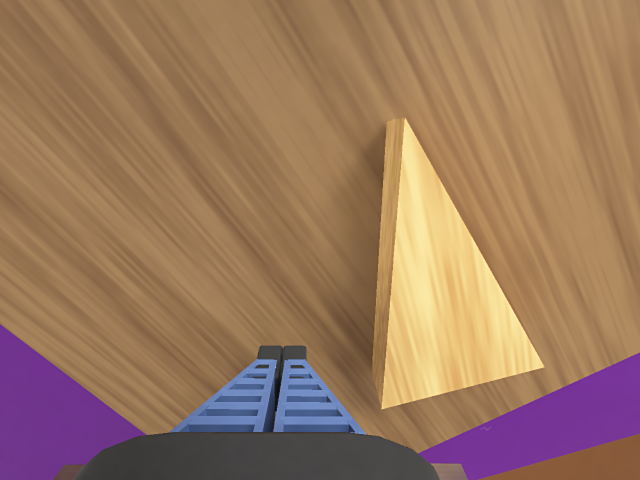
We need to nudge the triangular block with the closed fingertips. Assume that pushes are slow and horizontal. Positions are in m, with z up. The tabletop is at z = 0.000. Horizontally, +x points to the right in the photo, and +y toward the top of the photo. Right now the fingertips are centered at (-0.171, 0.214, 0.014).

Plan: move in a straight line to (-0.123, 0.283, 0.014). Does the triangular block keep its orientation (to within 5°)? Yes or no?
No
